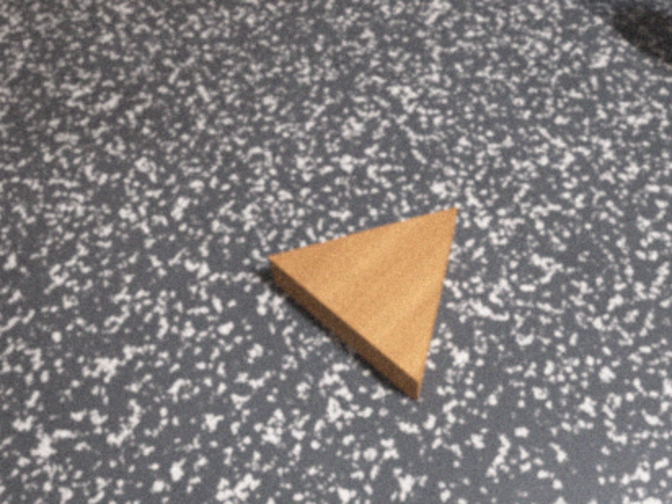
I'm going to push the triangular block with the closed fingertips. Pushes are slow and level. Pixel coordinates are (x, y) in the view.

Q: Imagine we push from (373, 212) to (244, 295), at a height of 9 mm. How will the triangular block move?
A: It slides, and turns counterclockwise by about 20° (seen from above).

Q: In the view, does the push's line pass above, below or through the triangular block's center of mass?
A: Above it

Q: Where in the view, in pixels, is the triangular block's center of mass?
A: (381, 289)

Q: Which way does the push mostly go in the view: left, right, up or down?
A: left
